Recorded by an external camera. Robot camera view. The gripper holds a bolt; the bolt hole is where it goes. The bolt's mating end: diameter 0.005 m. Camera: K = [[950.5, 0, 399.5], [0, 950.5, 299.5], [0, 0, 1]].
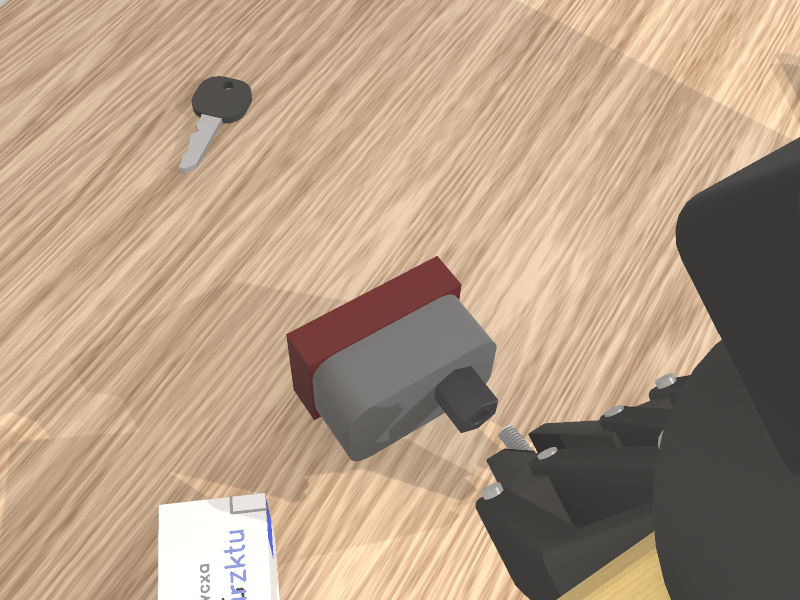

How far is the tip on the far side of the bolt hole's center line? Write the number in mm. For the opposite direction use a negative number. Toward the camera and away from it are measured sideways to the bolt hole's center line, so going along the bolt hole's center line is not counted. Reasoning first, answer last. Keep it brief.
Tip at (505, 430), bolt hole at (480, 417)
Gap along the axis ≈ 6.5 mm
Pushed straight in, it lands at (490, 411)
Its miss has a component of 1.6 px away from the camera
Scale that way ≈ 1.26 px/mm
Offset = 1.6 / 1.26 = 1.3 mm
Final answer: 1.3
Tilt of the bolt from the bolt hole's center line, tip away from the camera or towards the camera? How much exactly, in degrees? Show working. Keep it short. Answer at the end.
If it were straight, the bolt would be seen about 73° from end-on
It's seen about 70° from end-on
Its back end leans 73 - 70 = 3° towards the camera, so its tip points away from the camera
Final answer: Away, 3°
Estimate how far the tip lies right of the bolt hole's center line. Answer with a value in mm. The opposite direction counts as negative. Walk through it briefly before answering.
Tip at (505, 430), bolt hole at (480, 417)
Gap along the axis ≈ 6.5 mm
Pushed straight in, it lands at (490, 411)
Its miss has a component of 11.6 px right
Scale that way ≈ 3.85 px/mm
Offset = 11.6 / 3.85 = 3.0 mm
Final answer: 3.0
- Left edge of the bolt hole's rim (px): (472, 424)
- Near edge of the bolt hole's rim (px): (478, 414)
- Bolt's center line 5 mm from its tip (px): (517, 445)
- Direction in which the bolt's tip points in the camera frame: [-0.54, -0.68, 0.50]
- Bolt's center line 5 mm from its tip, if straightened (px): (517, 445)
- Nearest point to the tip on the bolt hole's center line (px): (495, 436)
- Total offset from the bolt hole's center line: 3.3 mm
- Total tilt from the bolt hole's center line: 2°
